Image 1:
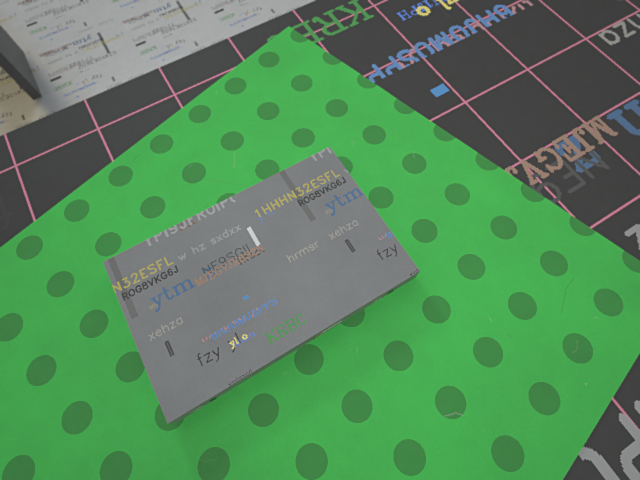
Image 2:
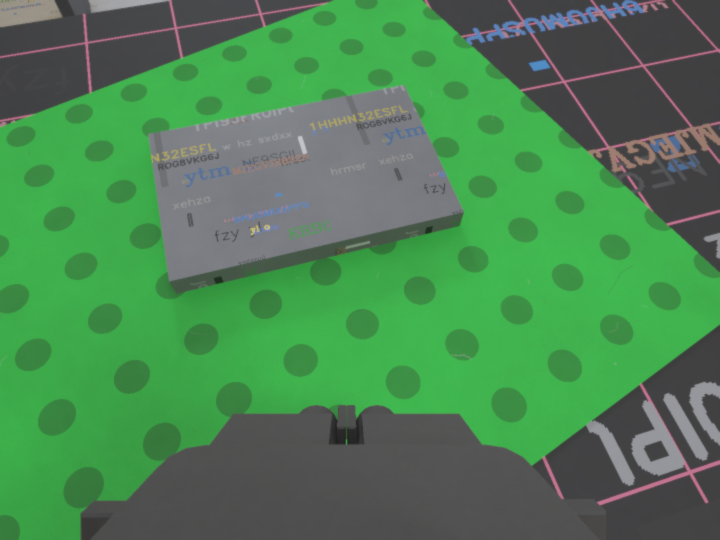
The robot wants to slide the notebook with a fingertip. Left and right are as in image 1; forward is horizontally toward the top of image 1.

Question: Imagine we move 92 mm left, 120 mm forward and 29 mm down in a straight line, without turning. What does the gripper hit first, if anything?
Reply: Nothing
